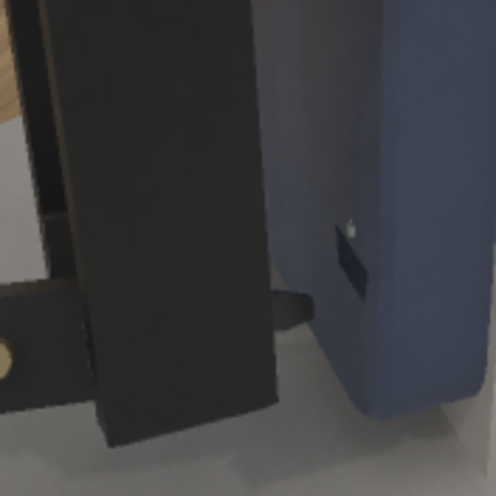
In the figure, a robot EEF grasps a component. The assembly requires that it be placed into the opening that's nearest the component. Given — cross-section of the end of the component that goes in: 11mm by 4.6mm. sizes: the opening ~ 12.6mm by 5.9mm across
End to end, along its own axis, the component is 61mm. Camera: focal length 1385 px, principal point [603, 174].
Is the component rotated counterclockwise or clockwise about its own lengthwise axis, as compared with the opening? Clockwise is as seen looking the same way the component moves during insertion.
counterclockwise
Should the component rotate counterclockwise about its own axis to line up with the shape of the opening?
no
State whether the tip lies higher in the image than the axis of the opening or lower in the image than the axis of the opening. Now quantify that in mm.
lower, 4.1 mm
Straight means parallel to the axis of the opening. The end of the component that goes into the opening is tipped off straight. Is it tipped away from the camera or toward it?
toward
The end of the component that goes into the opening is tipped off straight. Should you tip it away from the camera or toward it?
away
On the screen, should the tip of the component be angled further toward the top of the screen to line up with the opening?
Yes
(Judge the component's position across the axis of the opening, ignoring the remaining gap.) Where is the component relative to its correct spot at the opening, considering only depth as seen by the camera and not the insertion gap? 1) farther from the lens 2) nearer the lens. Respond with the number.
1
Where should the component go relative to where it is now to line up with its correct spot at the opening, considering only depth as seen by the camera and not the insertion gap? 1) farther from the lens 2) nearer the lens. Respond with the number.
2
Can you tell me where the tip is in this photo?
[311, 305]
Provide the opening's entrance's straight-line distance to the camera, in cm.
18.8 cm
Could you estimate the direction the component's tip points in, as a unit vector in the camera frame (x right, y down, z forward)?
[0.94, -0.09, 0.32]
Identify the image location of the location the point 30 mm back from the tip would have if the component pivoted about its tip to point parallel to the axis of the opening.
[75, 359]
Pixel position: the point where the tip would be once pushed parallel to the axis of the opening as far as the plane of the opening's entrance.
[350, 297]
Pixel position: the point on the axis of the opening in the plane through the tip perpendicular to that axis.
[311, 274]
